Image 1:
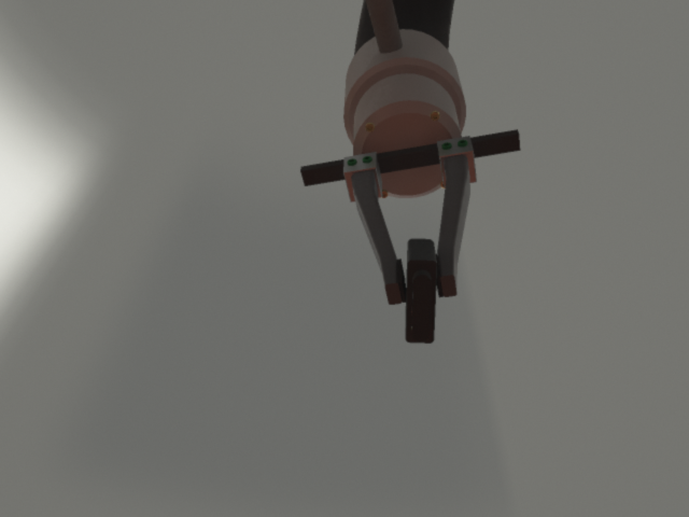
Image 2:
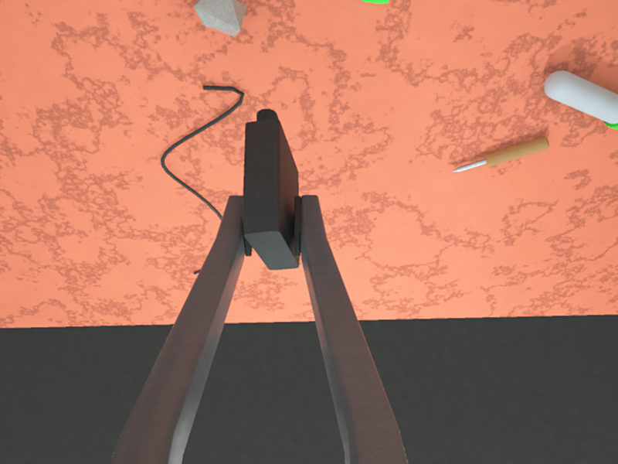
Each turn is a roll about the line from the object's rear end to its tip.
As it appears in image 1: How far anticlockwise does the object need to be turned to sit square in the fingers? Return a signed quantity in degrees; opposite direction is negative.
11

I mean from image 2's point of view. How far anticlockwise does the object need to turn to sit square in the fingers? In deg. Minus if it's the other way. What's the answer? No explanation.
-11

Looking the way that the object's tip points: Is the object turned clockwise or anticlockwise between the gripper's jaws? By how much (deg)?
Anticlockwise, 11°
